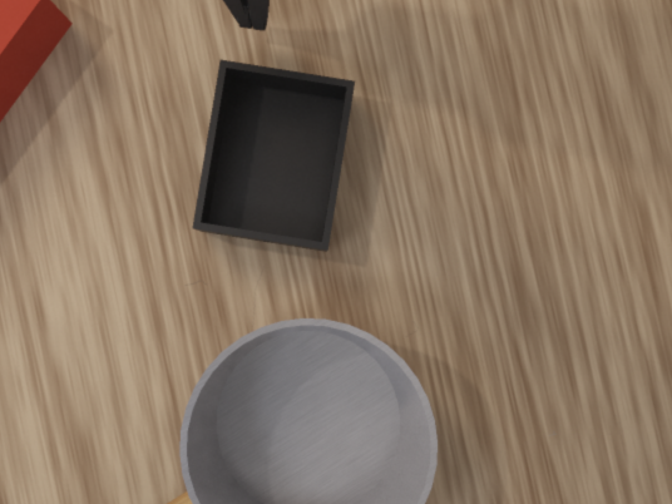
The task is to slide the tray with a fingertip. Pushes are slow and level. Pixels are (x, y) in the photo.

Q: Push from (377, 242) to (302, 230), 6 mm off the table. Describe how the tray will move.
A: It slides, and turns clockwise by about 20° (seen from above).
